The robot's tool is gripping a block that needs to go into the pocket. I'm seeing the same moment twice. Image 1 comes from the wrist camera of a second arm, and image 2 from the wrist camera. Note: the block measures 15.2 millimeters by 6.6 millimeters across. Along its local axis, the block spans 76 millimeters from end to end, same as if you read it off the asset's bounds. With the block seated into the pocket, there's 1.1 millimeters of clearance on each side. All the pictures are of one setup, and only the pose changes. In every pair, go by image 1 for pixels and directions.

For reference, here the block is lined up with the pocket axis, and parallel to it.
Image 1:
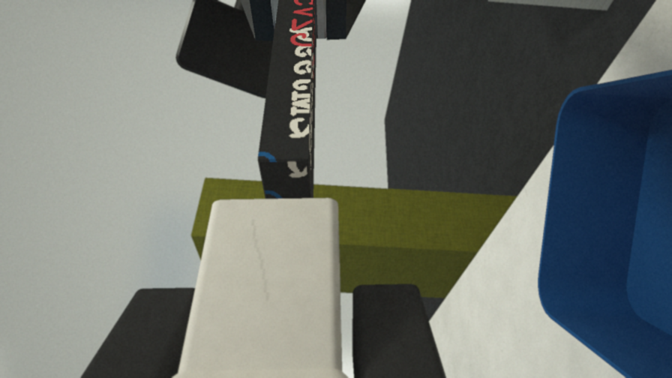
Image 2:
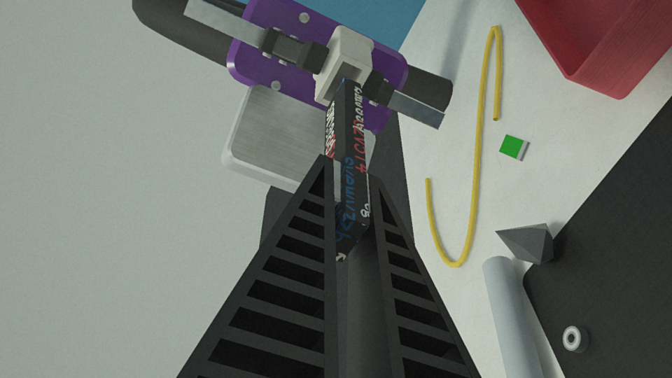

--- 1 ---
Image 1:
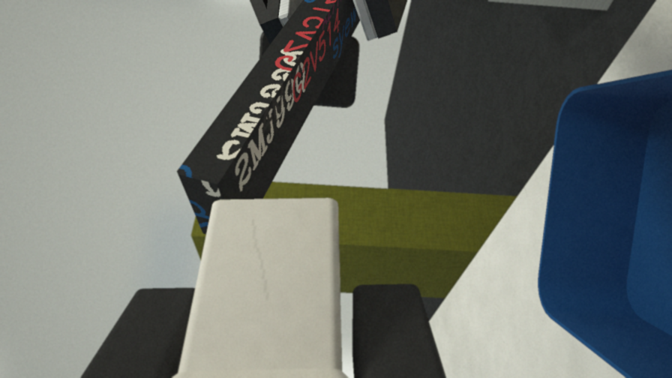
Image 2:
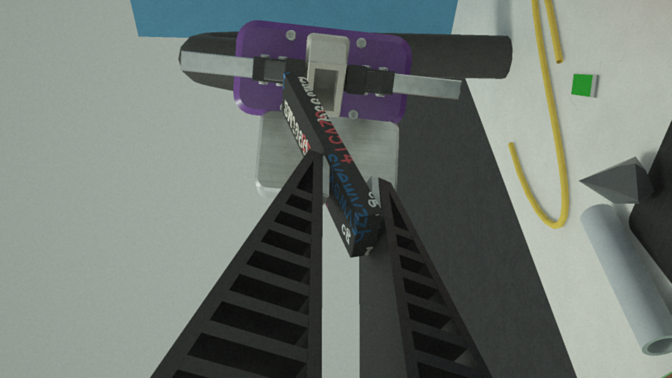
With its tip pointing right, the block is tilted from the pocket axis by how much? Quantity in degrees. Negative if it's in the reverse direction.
-18
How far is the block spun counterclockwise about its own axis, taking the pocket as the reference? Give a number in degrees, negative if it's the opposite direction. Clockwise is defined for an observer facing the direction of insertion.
0
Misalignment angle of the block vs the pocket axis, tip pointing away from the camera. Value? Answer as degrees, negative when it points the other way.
5
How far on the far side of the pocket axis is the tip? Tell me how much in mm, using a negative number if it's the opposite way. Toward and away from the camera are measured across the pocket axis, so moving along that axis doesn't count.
7
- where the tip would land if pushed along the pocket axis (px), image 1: (197, 268)

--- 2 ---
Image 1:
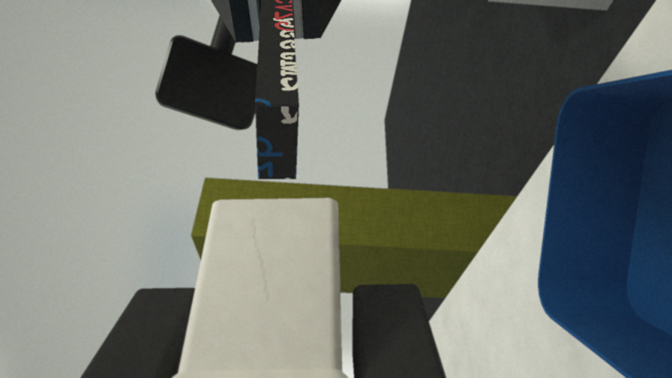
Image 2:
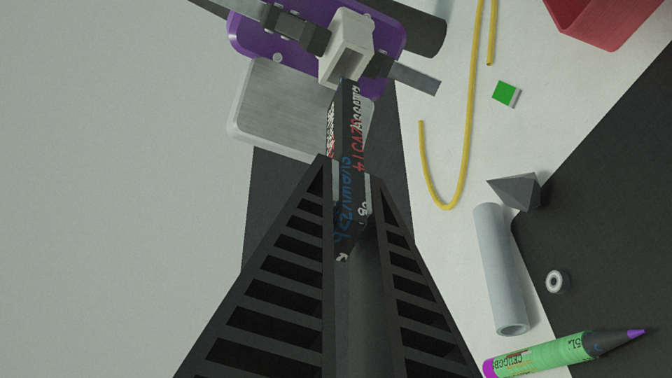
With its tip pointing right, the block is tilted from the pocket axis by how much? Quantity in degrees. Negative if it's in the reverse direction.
4
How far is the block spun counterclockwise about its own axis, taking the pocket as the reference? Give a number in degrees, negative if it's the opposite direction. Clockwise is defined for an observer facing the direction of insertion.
6
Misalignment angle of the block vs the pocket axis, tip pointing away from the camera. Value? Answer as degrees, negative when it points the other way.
-7
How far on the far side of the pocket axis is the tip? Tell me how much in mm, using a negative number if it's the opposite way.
1
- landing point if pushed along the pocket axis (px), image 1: (266, 256)
